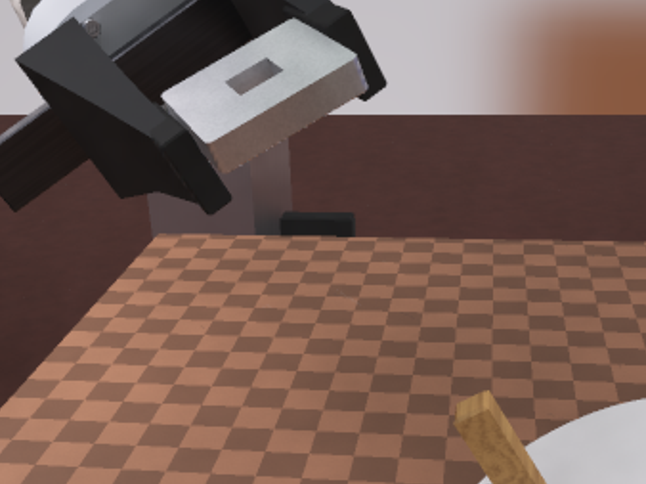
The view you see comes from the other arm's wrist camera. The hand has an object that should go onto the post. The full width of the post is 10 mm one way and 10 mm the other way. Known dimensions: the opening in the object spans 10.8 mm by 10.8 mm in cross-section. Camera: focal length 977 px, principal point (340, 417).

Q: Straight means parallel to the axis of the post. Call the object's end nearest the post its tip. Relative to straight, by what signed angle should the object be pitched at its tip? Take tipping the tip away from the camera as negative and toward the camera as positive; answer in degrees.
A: +20°

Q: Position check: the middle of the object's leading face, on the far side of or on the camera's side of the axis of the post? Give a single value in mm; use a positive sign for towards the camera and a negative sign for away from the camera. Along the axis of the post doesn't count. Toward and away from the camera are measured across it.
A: 10

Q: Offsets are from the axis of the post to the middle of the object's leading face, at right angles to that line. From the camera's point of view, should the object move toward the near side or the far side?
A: Toward the far side.

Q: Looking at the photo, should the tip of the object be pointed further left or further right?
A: It should be pointed further right.

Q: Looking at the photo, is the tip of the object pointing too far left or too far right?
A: It's pointing too far left.

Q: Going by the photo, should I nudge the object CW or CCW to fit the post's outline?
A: Nudge it 27° CW.

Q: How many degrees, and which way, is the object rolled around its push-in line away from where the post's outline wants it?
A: 27° counterclockwise.
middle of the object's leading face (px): (267, 107)
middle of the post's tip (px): (469, 404)
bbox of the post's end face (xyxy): [455, 390, 483, 418]
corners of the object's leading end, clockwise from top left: (174, 123), (306, 47), (371, 89), (223, 176)
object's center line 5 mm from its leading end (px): (258, 87)
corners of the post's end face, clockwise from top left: (457, 403), (483, 390), (483, 405), (455, 418)
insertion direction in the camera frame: [0.54, 0.77, 0.35]
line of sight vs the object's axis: 67°
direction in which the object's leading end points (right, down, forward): [0.35, 0.67, 0.66]
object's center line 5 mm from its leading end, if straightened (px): (254, 87)
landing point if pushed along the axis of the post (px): (469, 423)
